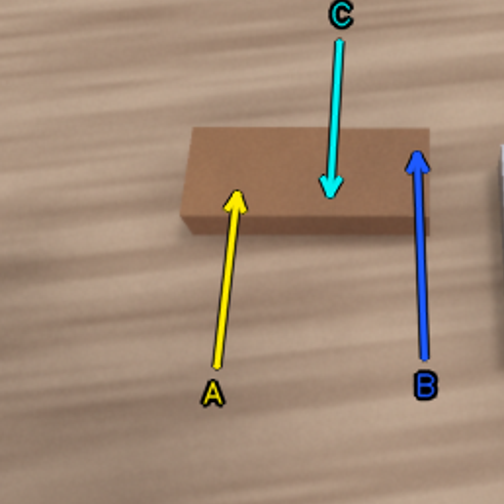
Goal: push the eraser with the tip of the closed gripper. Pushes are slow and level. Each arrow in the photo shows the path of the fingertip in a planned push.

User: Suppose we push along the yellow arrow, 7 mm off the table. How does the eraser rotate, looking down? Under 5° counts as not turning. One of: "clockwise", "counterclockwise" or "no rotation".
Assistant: clockwise
